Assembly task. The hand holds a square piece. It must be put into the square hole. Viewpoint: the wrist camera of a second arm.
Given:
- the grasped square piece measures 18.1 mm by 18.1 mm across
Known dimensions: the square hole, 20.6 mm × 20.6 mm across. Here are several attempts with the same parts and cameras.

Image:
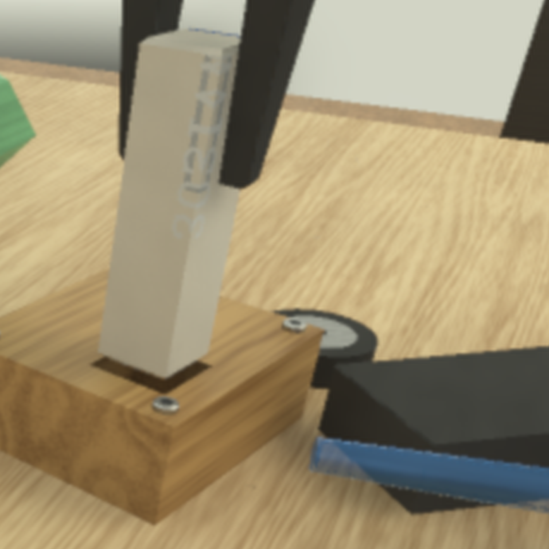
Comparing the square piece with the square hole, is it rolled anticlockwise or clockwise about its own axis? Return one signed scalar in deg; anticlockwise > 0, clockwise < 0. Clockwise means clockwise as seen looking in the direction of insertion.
0

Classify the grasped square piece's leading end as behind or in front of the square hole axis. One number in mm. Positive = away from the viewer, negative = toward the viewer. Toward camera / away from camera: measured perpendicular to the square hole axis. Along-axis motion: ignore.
0.0
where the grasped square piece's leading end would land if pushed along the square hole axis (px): (150,365)

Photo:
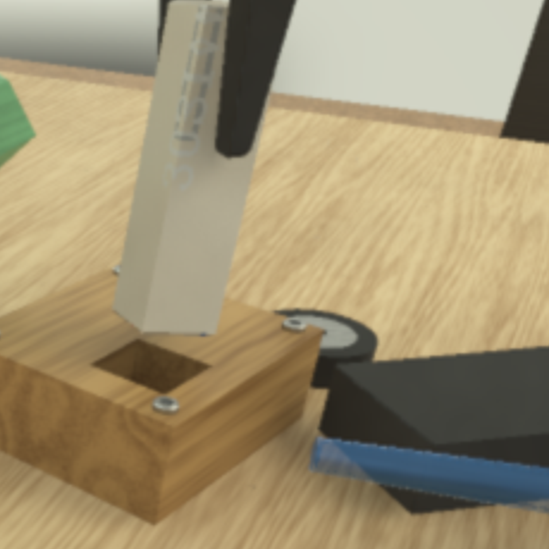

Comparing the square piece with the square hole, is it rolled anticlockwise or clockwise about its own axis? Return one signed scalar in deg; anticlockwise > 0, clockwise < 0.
-35

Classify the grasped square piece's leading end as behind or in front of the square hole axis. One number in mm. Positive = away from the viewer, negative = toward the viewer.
7.1
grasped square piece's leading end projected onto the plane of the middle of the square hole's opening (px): (156,353)
